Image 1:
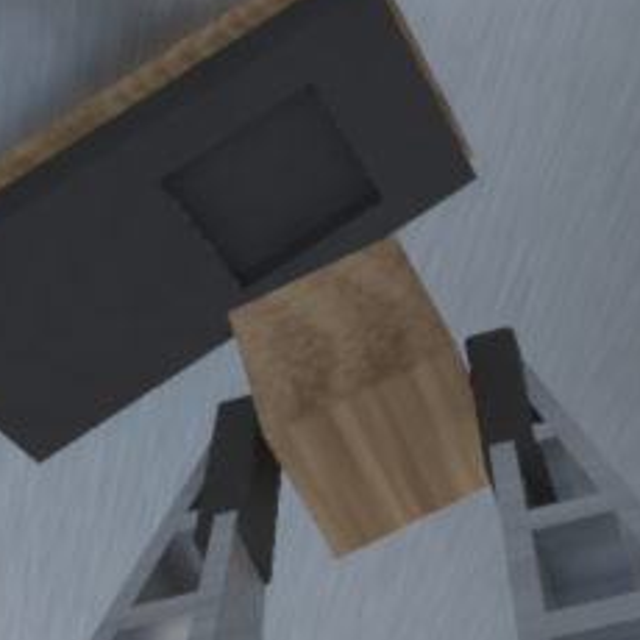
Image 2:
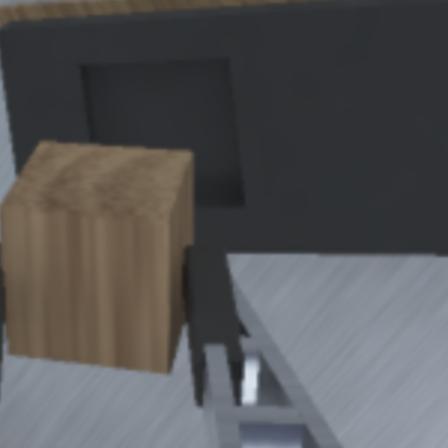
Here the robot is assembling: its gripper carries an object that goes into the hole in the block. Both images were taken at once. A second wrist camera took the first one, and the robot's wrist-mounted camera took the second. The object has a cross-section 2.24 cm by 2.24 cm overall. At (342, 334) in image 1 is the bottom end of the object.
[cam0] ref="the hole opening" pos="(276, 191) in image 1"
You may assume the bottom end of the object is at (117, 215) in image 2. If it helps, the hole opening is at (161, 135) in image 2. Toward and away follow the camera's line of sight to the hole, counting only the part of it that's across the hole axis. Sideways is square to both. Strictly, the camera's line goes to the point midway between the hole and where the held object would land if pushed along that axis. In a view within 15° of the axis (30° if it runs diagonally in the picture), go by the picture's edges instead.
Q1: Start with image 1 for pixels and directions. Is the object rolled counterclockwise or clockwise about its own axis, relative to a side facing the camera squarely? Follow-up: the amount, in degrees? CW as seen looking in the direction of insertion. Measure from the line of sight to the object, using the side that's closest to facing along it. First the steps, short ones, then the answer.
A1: Across its leading end, its midline runs from (262, 372) to (421, 296)
Square to the camera, that would run from (261, 369) to (422, 299)
So it's rolled about 3° counterclockwise
Answer: counterclockwise, 3°
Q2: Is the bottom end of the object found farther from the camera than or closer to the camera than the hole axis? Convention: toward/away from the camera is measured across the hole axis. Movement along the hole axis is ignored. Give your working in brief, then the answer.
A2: Image 1: leading end at (342, 334), hole at (276, 191)
Image 2: leading end at (117, 215), hole at (161, 135)
Let g be the gap along the axis, d the offset away from image 1's camera, and s the offset to the right in image 1
s ≈ -1.7 mm
In image 1 it looks 19.9 mm out along the axis: 0.62 g + 0.79 d + 0.01 s = 19.9
In image 2 it looks 13.3 mm out along the axis: 0.38 g - 0.73 d + 0.57 s = 13.3
Solving: g = 34.3 mm, d = -1.7 mm
Answer: closer
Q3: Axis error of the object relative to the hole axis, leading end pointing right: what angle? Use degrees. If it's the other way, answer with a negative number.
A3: 4
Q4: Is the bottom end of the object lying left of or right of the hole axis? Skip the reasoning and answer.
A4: left
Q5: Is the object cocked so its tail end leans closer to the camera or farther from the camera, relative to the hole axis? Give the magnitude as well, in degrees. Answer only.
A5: closer, 5°
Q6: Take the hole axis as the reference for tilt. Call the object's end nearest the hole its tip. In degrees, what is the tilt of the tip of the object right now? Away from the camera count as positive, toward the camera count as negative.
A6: +5°
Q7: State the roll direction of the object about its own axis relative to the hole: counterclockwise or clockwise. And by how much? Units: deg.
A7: clockwise, 7°
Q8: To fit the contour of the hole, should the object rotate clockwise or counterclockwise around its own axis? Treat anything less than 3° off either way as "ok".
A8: counterclockwise
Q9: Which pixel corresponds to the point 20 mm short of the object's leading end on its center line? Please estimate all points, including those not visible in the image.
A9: (388, 443)
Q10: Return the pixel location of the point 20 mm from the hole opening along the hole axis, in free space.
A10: (320, 269)
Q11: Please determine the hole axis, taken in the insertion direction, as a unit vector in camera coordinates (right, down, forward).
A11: [-0.37, -0.50, 0.79]
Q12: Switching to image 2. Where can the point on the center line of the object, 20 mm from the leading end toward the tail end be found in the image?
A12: (87, 282)
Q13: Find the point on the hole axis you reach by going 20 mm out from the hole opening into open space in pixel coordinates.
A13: (131, 172)
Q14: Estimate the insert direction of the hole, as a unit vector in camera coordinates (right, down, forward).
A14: [0.36, -0.20, 0.91]
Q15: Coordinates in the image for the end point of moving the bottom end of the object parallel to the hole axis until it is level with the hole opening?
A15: (171, 144)
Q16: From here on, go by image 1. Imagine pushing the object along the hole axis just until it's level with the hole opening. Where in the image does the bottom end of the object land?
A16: (262, 190)
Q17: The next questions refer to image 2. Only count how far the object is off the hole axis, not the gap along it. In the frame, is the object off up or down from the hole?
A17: down
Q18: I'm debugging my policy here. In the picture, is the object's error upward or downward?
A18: Downward
